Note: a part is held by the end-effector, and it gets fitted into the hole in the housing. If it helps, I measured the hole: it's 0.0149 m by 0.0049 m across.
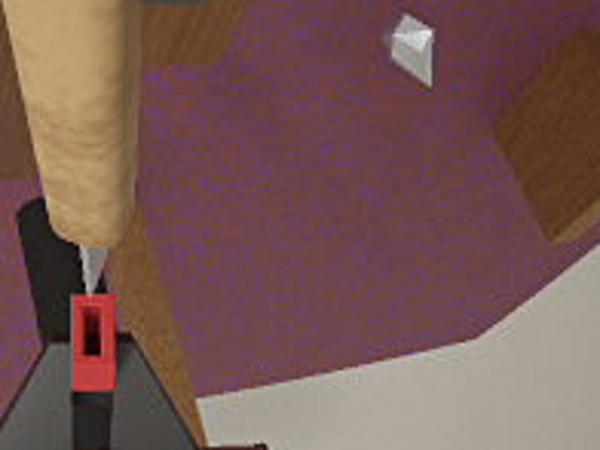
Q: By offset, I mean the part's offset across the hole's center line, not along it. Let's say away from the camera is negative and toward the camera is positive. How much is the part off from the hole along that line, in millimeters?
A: +2 mm

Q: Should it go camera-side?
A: No.

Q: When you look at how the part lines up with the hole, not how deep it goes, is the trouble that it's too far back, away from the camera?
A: No

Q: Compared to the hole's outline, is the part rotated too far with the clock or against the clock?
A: with

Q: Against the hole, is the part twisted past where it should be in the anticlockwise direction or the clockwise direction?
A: clockwise

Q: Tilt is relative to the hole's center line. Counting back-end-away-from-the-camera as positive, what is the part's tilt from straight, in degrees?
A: -5.9 degrees

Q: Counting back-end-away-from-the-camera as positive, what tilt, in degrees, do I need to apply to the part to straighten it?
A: 5.9 degrees

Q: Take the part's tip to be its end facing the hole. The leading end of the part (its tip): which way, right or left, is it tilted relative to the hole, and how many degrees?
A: Right, 2.3°

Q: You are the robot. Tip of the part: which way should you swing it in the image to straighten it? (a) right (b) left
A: b
